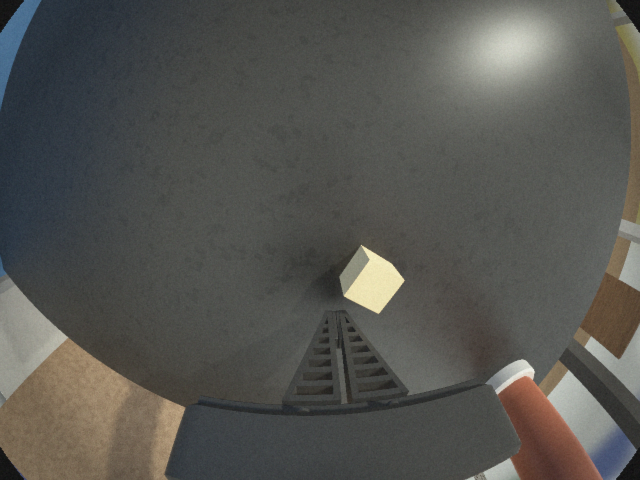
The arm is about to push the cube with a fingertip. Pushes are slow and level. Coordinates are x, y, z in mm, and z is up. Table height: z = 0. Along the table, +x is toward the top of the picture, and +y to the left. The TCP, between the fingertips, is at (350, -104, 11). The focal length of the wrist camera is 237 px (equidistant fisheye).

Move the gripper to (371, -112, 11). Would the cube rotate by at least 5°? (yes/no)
yes
